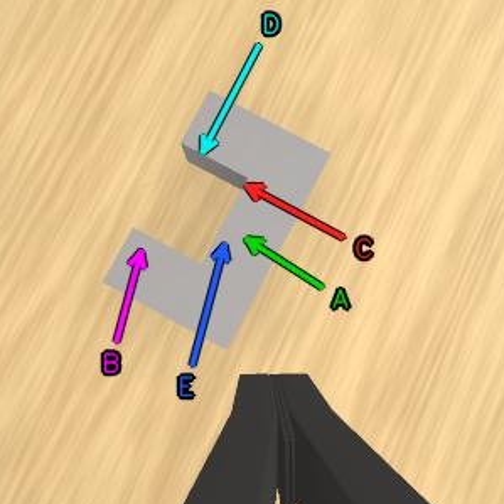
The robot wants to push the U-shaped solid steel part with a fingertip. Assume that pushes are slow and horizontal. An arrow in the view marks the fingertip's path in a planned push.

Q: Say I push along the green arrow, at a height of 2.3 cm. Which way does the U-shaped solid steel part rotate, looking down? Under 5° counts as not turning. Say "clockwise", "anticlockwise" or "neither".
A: neither

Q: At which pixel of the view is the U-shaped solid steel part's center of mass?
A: [227, 226]

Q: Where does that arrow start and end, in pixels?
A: From [321, 286] to [247, 239]
